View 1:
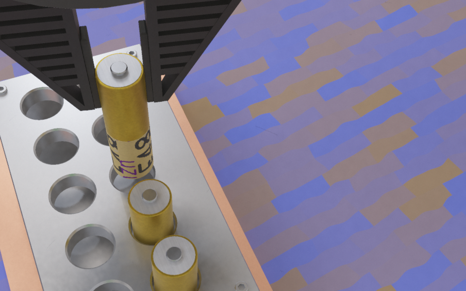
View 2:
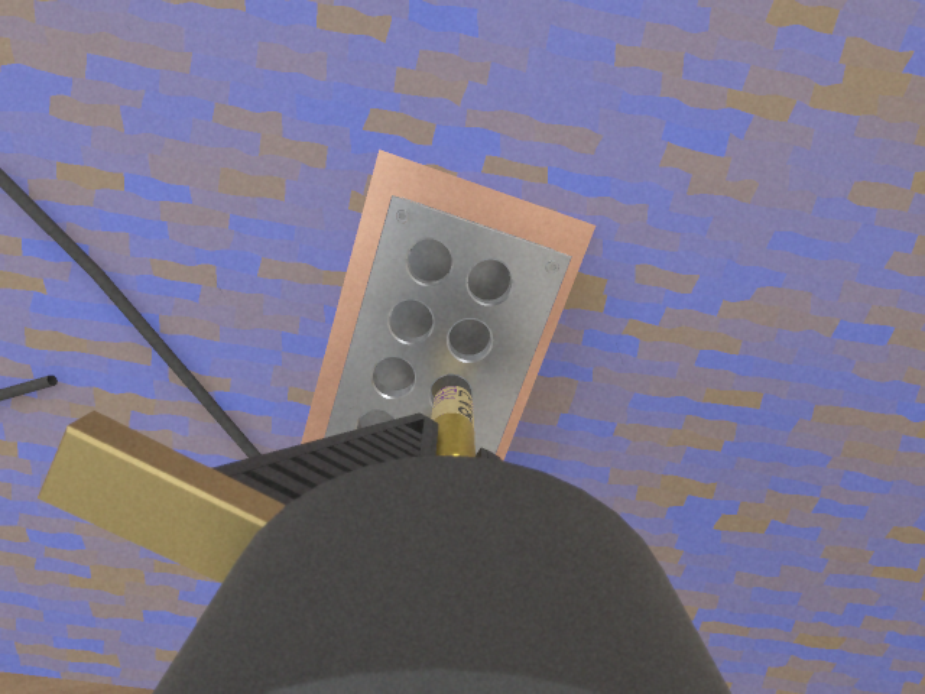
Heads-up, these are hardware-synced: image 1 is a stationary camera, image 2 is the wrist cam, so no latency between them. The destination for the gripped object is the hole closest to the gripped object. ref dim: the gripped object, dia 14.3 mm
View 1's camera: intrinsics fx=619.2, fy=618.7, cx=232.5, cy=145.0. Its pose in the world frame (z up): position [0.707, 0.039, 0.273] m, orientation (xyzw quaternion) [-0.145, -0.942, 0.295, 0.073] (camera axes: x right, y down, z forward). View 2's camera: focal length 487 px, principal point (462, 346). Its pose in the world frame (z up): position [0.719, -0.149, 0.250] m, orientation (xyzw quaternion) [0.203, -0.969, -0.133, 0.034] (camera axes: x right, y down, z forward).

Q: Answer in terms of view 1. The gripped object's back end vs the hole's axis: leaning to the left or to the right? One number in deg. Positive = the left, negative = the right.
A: 0
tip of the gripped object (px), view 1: (133, 162)
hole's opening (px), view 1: (132, 173)
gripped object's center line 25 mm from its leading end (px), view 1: (127, 121)
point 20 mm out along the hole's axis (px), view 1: (127, 142)
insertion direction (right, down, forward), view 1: [-0.05, 0.58, 0.82]
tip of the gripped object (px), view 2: (453, 403)
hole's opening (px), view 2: (450, 395)
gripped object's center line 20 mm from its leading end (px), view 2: (452, 428)
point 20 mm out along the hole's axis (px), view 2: (450, 417)
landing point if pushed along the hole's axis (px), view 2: (453, 396)
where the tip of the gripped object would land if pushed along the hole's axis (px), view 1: (135, 173)
